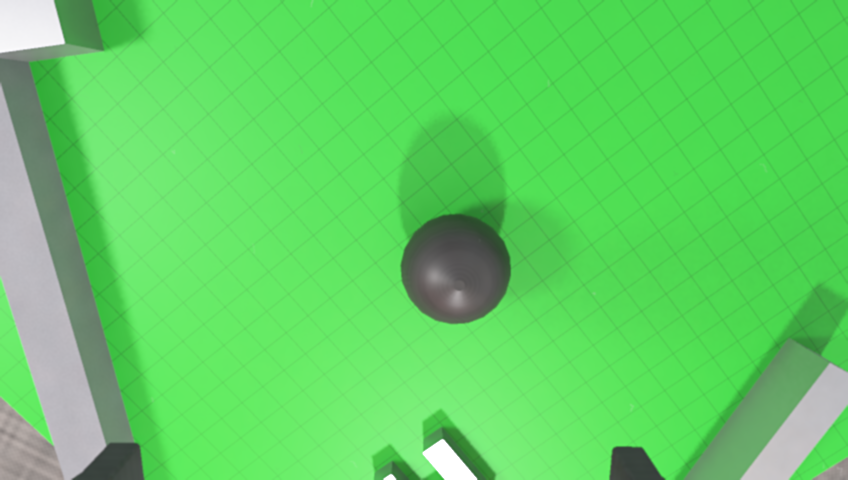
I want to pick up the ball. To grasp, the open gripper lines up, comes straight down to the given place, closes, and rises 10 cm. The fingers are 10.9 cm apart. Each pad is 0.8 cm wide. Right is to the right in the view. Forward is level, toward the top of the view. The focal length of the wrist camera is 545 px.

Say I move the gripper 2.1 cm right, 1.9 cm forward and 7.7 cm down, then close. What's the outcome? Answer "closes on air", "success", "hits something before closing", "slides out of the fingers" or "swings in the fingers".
slides out of the fingers
